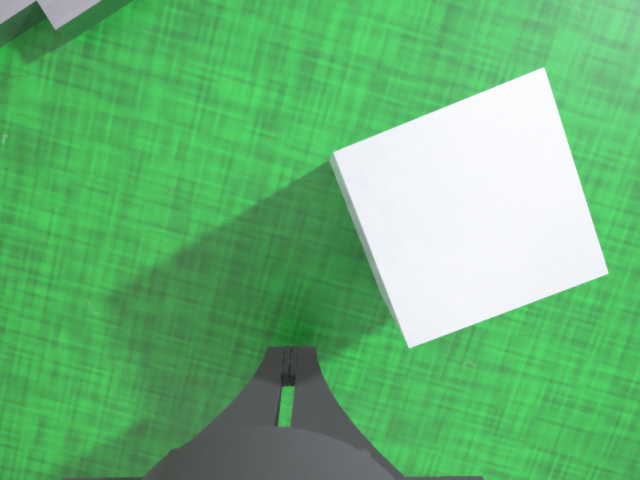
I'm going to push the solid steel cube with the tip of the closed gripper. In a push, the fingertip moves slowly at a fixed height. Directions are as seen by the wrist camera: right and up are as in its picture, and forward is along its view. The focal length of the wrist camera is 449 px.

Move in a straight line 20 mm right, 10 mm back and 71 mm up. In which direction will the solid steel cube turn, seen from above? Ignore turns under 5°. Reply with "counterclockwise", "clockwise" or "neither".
clockwise

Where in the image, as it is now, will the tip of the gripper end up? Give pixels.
[350, 140]
